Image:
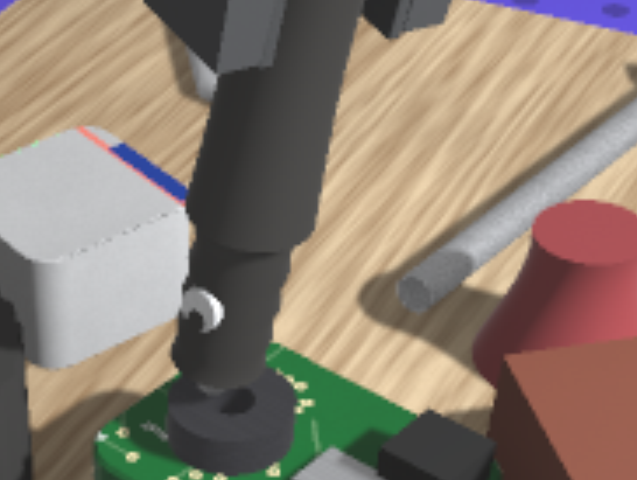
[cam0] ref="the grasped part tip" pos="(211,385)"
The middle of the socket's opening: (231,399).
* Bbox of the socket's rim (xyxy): [208, 384, 255, 414]
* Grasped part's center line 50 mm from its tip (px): (290,34)
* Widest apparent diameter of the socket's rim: 48 px
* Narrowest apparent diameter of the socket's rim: 30 px
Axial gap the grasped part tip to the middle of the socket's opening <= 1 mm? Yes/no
Yes
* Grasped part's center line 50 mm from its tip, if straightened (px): (224,22)
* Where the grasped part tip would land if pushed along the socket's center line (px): (211,387)
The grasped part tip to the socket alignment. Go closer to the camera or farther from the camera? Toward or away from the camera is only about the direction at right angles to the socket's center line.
Closer
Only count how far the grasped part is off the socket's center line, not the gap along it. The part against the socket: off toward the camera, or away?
away
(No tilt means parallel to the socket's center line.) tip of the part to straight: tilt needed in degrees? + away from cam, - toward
-2°
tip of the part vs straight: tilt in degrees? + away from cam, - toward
+2°
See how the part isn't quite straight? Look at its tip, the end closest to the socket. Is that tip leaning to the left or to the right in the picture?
Left
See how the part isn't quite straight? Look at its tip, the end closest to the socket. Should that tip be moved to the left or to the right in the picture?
Right
